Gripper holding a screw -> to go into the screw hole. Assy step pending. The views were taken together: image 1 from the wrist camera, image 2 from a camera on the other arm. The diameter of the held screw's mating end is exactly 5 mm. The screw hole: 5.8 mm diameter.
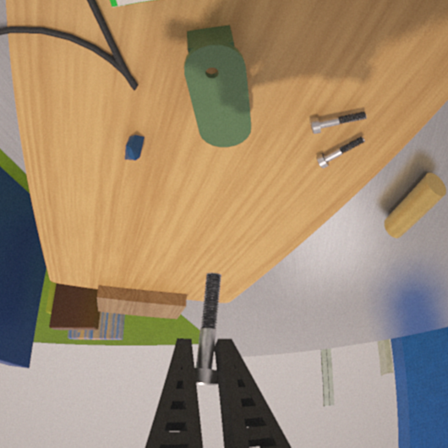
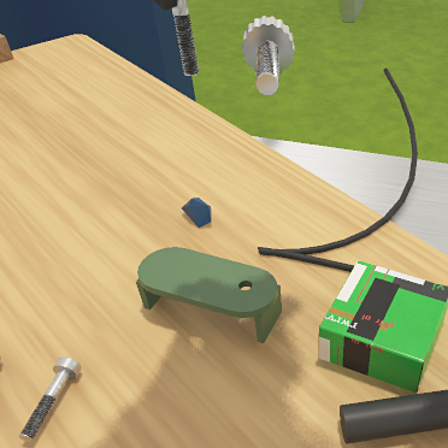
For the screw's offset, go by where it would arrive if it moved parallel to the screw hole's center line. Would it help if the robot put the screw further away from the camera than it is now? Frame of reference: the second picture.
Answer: No
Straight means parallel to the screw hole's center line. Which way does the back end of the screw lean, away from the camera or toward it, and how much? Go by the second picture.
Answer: Away from the camera, 8 degrees.
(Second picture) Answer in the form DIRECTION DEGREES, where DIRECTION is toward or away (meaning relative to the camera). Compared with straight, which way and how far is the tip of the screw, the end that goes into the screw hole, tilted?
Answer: toward 8
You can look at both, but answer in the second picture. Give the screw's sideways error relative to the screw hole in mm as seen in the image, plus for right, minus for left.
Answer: -7.6 mm
